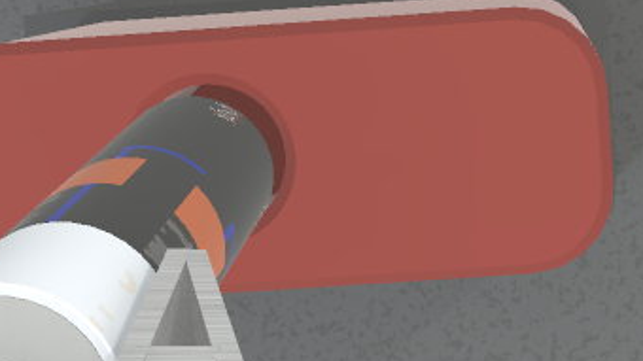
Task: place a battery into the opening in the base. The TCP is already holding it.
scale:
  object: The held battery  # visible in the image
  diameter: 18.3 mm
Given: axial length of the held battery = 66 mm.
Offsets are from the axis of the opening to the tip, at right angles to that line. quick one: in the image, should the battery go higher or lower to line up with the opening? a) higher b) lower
b
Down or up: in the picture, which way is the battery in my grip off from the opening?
up
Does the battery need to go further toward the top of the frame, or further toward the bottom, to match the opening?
Further toward the bottom
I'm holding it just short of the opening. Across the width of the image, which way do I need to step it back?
To the left.
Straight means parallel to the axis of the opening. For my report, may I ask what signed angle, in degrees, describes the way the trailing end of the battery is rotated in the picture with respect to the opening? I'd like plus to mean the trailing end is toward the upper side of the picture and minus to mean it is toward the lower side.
-6°
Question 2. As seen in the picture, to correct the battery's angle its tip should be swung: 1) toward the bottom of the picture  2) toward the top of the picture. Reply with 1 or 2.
1
